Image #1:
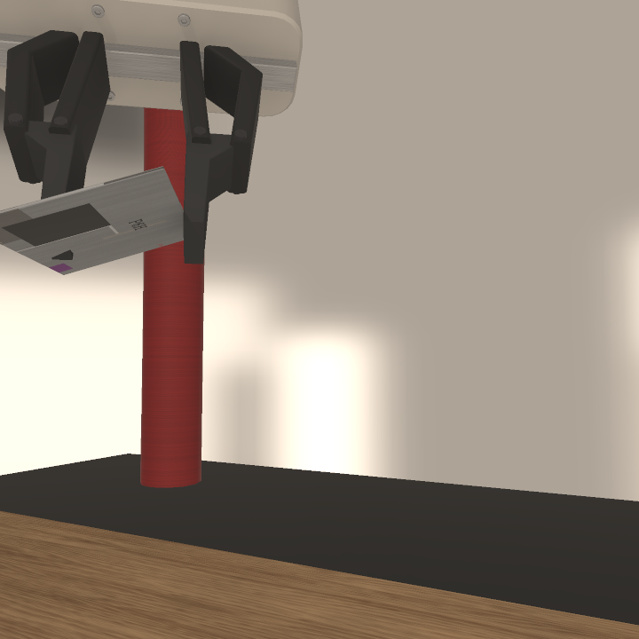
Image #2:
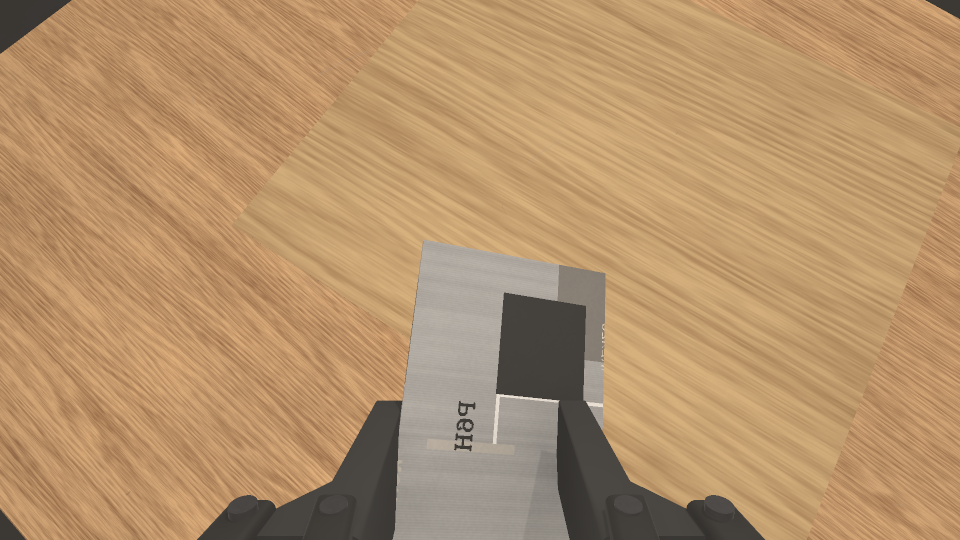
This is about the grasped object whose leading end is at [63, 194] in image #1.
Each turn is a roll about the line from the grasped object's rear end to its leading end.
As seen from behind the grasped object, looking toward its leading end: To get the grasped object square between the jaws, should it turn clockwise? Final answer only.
No
